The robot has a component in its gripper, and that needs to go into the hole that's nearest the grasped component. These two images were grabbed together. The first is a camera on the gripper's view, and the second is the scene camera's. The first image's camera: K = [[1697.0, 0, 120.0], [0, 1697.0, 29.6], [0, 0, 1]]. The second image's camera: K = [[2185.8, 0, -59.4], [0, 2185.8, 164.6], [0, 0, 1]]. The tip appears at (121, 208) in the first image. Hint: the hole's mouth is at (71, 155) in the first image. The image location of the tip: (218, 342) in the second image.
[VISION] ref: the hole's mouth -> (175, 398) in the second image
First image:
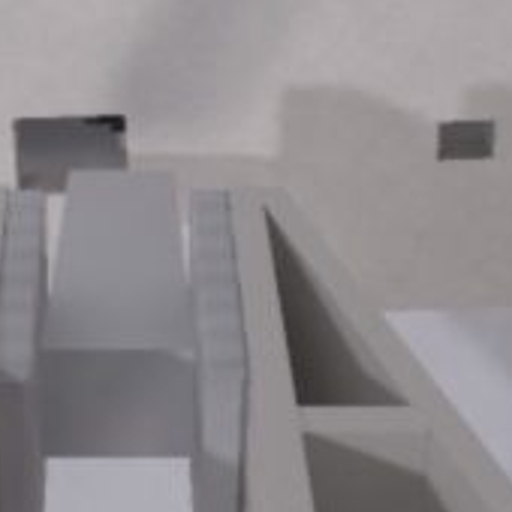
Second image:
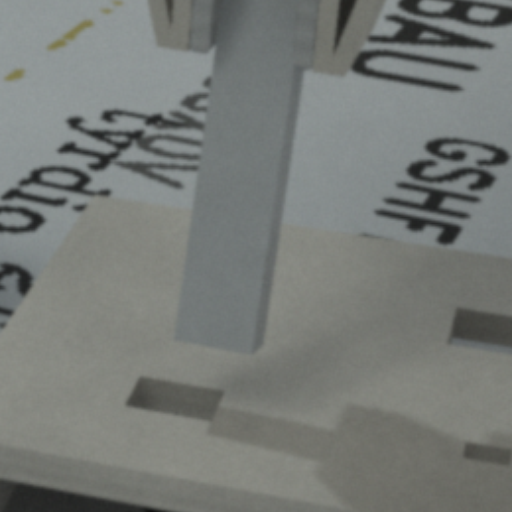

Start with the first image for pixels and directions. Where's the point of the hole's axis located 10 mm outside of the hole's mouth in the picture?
(66, 206)
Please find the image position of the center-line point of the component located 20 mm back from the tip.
(120, 270)
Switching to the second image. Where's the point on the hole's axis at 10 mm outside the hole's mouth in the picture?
(181, 324)
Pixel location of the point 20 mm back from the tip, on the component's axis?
(242, 177)
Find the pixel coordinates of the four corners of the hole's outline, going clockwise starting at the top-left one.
(140, 376), (225, 391), (211, 421), (124, 405)
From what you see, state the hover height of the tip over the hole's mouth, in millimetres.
9
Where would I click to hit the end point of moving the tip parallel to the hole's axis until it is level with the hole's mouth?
(213, 409)
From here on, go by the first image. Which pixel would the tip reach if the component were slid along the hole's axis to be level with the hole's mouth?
(122, 162)
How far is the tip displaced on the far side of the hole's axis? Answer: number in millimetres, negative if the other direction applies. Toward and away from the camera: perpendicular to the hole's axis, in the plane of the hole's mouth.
1
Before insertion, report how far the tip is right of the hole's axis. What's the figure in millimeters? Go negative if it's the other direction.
5
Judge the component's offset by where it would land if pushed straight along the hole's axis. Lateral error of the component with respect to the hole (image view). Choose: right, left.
Right
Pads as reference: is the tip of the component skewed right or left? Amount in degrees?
0.5° right
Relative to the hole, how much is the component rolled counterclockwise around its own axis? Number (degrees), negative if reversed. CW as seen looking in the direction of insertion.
-2.8
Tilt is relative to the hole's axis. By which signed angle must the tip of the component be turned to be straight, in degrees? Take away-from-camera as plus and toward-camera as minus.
-14.7°
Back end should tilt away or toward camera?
away
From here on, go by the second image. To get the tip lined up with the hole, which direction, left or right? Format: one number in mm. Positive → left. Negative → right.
5
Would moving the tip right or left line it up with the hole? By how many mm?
5 mm left
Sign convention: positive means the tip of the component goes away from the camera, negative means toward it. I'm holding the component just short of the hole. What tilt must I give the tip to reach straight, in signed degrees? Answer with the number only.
14.3
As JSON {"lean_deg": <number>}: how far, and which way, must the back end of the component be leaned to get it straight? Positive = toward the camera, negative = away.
{"lean_deg": 14.3}
